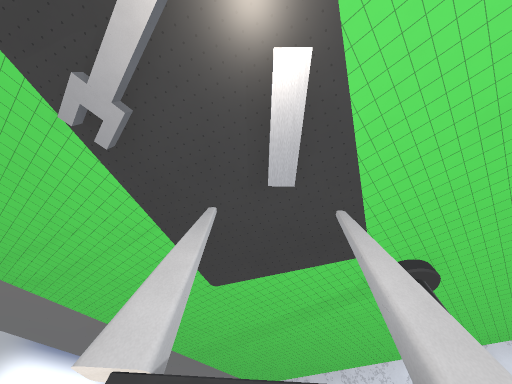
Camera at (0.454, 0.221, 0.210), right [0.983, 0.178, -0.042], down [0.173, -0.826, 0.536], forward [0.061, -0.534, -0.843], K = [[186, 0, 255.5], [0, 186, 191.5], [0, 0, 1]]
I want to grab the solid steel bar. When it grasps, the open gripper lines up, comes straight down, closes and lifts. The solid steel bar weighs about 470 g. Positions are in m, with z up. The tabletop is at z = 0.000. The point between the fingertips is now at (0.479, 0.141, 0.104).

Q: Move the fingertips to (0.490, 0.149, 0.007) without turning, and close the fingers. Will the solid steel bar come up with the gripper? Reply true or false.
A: true
